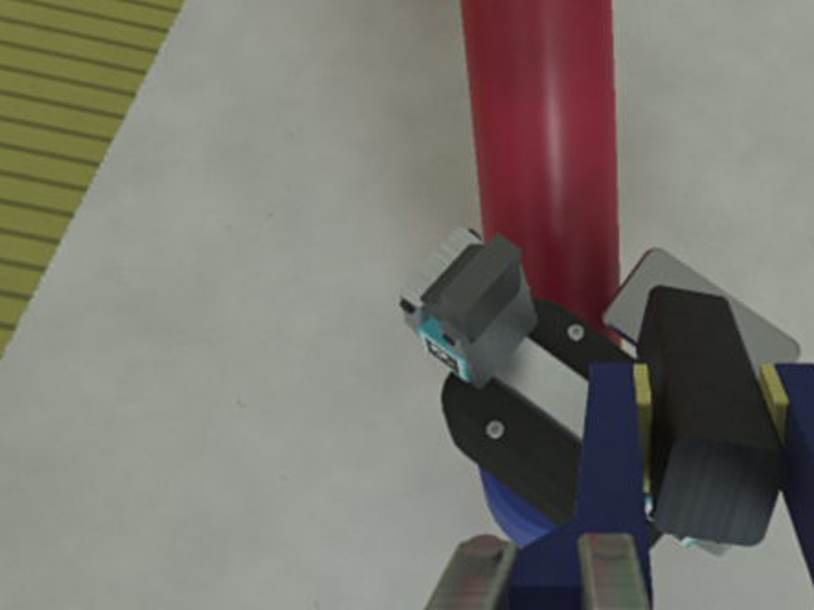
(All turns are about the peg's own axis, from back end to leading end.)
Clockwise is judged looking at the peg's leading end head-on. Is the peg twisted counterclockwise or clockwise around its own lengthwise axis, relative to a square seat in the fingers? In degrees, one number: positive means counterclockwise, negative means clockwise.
+11
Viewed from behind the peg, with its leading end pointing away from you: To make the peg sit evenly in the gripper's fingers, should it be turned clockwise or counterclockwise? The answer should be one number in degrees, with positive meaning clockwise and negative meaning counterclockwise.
-11
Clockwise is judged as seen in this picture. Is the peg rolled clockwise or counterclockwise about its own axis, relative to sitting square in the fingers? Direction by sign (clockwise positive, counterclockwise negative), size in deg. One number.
+11
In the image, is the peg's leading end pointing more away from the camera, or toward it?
away
